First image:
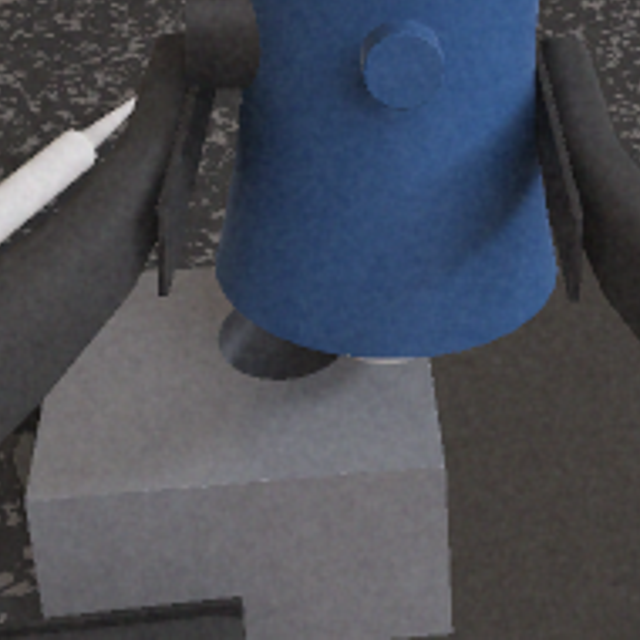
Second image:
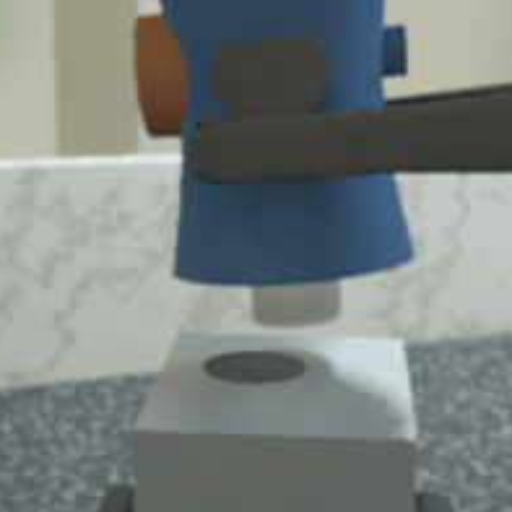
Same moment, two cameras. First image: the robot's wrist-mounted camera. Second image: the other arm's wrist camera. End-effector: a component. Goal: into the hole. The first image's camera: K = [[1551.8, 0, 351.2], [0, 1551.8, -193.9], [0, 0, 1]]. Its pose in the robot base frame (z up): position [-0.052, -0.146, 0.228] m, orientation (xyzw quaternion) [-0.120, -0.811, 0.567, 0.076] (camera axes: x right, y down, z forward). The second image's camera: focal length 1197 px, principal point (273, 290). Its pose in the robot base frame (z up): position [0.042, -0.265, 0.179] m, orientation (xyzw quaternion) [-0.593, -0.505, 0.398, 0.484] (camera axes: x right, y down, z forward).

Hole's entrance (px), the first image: (284, 333)
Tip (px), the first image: (384, 328)
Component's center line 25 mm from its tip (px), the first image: (388, 28)
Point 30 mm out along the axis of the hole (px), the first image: (256, 1)
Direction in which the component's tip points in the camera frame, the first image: [-0.01, 0.97, 0.25]
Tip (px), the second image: (297, 318)
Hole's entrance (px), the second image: (254, 366)
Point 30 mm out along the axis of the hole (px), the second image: (258, 70)
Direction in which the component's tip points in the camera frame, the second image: [0.08, 0.98, 0.18]
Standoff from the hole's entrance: 3.0 mm
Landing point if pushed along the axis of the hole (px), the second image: (296, 345)
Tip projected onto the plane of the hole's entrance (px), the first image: (386, 359)
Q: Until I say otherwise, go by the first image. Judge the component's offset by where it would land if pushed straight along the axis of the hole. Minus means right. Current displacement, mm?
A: -7.9 mm
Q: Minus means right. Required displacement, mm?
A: 7.9 mm
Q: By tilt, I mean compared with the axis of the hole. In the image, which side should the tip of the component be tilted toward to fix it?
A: Right
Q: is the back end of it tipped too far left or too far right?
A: right
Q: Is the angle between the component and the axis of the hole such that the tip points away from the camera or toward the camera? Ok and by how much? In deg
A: Toward, 6°
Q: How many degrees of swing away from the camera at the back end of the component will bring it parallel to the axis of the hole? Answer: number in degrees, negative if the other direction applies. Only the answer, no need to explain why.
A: -6
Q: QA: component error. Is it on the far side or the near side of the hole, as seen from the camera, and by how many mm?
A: Near side, 4.1 mm
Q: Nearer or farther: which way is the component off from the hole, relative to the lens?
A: Nearer
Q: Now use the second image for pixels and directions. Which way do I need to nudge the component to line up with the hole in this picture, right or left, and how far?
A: Left, 4.4 mm
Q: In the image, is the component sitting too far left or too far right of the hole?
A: Right
